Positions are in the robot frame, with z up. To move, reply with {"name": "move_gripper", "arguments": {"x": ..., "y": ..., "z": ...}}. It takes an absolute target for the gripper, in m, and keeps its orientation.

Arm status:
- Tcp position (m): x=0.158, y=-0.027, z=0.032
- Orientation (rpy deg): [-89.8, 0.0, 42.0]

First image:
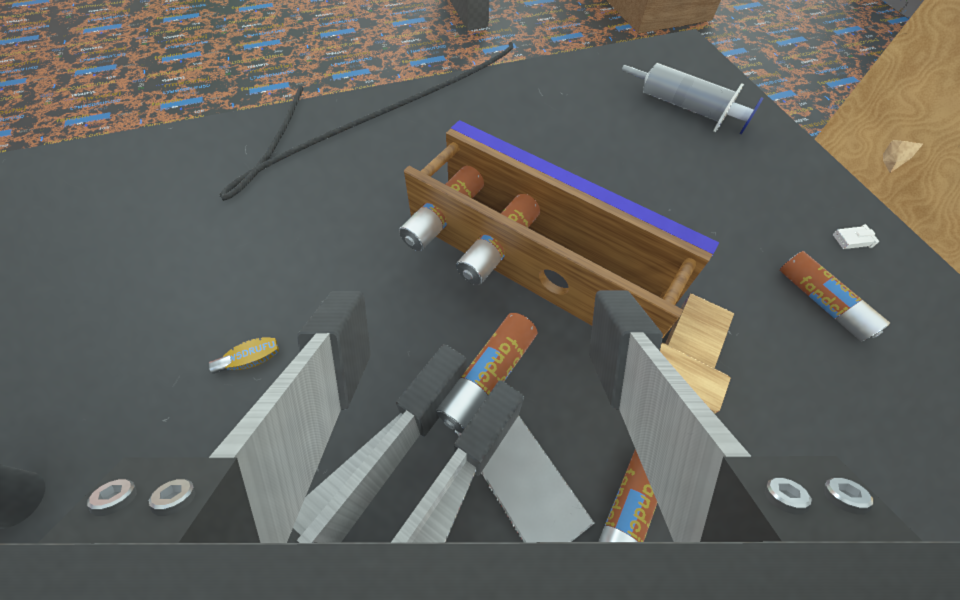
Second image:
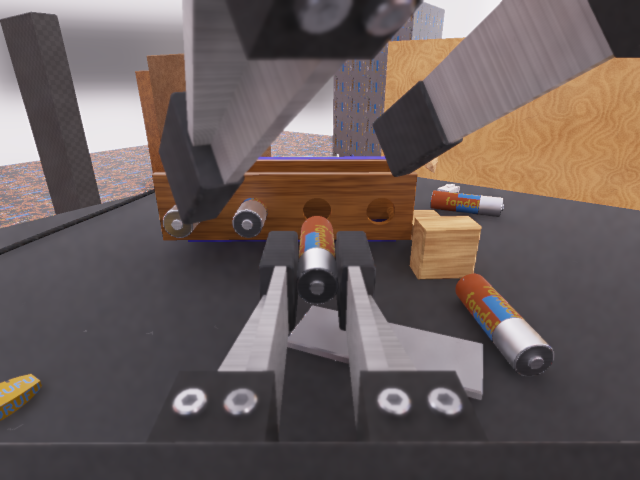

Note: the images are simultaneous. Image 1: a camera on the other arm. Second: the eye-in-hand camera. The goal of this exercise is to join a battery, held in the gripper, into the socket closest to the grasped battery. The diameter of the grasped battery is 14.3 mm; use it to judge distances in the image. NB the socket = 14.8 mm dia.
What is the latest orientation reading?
[-89.8, 0.0, 42.0]
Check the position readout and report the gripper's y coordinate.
-0.027 m
